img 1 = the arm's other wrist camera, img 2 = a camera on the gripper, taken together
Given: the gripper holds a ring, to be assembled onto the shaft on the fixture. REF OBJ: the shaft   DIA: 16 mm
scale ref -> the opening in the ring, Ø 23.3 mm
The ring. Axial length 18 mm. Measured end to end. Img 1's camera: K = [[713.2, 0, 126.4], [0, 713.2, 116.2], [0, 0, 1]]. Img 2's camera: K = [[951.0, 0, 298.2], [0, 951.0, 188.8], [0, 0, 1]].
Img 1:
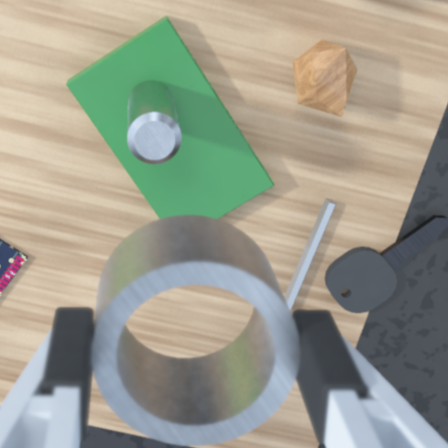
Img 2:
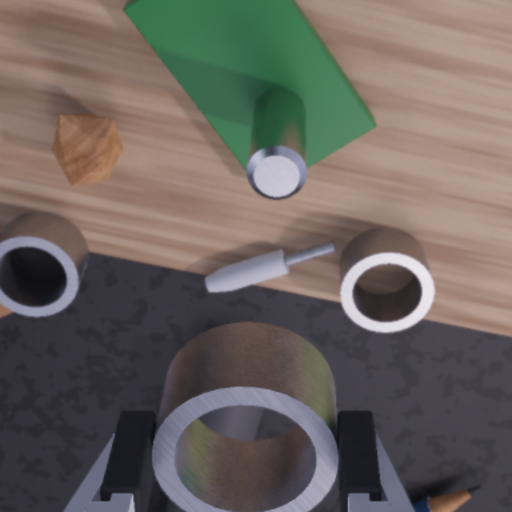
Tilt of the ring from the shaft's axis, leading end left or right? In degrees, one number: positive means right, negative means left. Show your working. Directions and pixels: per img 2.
Leading end at (250, 391)
10 mm back along its center line: (247, 429)
If it were straight, that would be at (247, 428)
The difference has a component of 0.0 px right
At about 5.88 px/mm, that's 0.0 / 5.88 = 0.0 mm
Its tail end leans asin(0.0 / 10) = 0° that way
Answer: 0
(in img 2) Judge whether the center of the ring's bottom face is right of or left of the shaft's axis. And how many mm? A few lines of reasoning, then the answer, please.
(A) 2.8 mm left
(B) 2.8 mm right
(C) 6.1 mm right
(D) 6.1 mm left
Leading end at (250, 391), shaft at (276, 176)
Gap along the axis ≈ 89.2 mm
Pushed straight on, it lands at (265, 175)
Its miss has a component of 10.7 px left
Scale that way ≈ 3.79 px/mm
Offset = 10.7 / 3.79 = 2.8 mm
Answer: A
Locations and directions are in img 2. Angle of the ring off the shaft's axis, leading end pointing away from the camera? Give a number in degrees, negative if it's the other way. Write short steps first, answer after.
If it were straight, the ring would be seen about 39° from end-on
It's seen about 39° from end-on
Its tail end leans 39 - 39 = 0°
Answer: 0
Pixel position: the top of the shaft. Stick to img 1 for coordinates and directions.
(154, 140)
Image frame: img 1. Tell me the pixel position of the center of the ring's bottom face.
(186, 297)
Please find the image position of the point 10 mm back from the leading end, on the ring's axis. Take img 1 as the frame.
(191, 329)
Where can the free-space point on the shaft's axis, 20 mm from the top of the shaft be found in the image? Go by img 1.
(156, 163)
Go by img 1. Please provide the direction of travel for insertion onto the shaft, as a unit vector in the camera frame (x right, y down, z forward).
[0.01, -0.27, 0.96]
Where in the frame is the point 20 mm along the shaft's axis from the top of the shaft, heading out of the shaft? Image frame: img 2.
(274, 211)
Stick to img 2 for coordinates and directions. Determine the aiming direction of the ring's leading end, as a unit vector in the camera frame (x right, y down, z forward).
[0.00, -0.46, 0.89]
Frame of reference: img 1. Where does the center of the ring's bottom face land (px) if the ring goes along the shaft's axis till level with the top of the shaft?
(164, 141)
